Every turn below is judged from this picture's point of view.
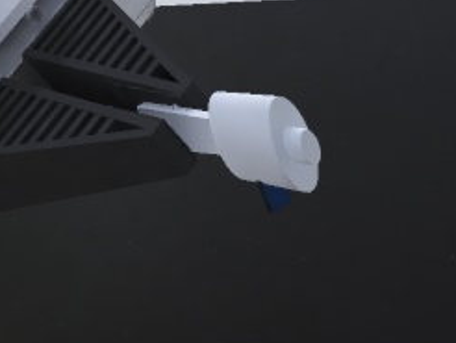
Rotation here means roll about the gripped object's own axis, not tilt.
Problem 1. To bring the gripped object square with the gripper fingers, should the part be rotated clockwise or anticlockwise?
anticlockwise
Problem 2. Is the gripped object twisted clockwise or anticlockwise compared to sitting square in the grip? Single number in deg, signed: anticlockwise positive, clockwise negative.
-23
